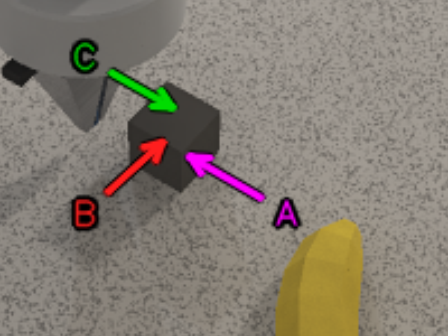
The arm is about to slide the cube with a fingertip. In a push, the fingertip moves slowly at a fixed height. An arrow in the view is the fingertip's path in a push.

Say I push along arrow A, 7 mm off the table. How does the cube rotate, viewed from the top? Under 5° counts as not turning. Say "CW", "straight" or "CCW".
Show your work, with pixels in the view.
The push goes from (260, 197) to (190, 156).
In the view, it goes mostly left.
The center of mass is at (174, 136). Projected to the push's height, it's at (174, 148).
The push's line passes through the center of mass.
Pushing left, through the center of mass, slides it with almost no turn.
Answer: straight
